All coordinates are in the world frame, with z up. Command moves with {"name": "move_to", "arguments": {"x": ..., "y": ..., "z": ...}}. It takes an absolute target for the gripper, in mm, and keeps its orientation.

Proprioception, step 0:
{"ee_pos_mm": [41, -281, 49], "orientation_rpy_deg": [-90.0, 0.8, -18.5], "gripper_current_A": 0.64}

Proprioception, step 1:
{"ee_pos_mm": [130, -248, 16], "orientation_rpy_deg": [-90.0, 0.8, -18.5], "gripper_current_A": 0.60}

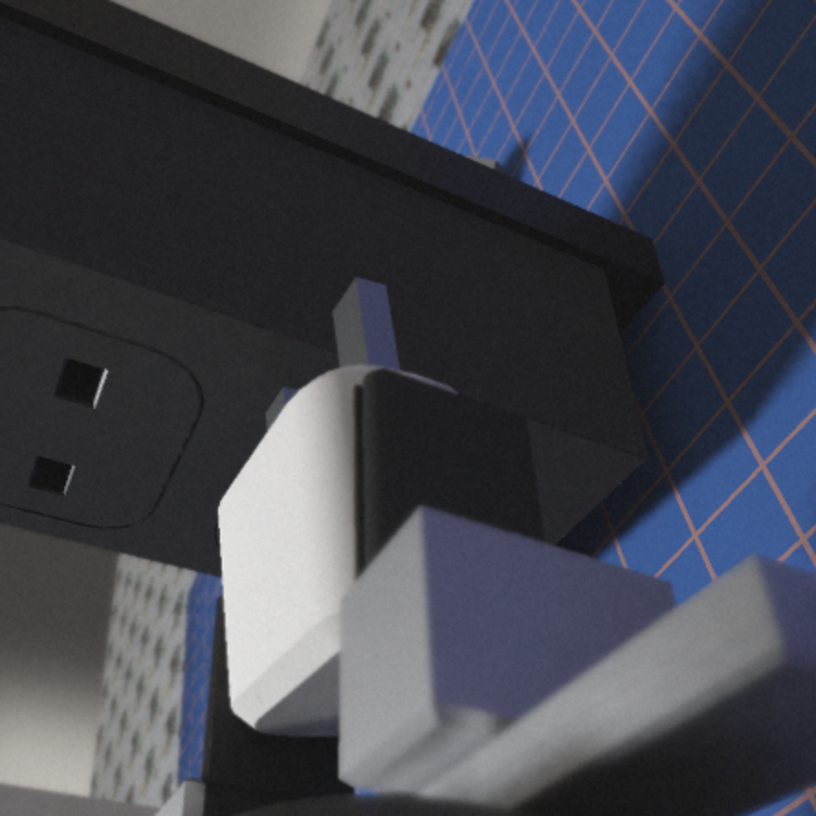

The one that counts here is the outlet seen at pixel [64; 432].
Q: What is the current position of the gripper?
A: [130, -248, 16]

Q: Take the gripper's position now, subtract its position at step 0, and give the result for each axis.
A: [89, 33, -33]
